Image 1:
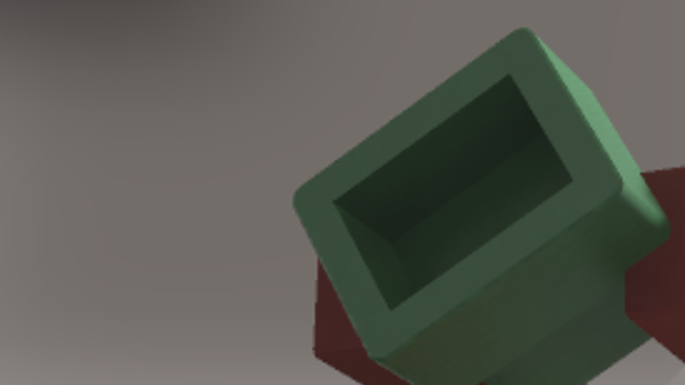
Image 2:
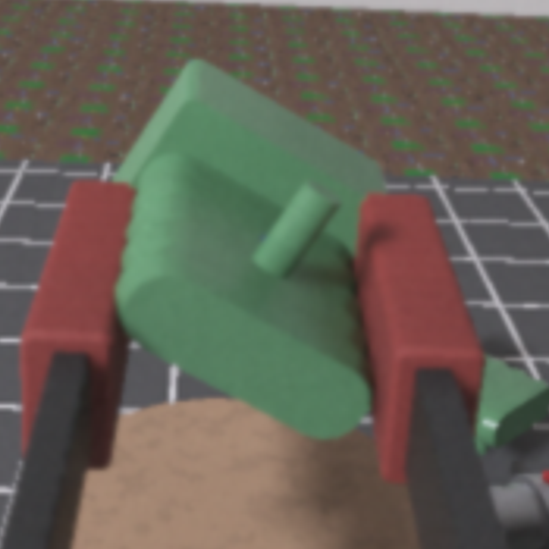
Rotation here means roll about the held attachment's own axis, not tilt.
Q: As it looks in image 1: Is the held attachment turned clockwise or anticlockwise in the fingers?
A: Anticlockwise
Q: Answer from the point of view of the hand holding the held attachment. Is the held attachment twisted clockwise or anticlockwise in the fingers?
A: Clockwise
